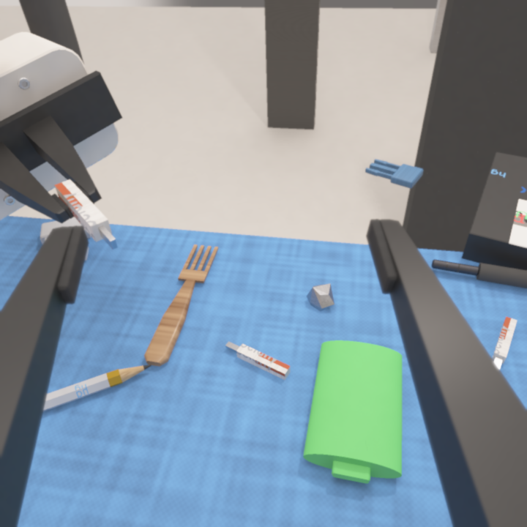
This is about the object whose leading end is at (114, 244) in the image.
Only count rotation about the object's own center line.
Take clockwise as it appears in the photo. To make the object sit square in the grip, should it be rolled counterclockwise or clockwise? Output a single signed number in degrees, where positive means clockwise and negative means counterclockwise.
-12
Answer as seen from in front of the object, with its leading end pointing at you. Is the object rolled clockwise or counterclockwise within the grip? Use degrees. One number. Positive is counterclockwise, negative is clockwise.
-12
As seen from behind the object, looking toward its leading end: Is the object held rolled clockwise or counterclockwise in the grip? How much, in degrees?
counterclockwise, 12°
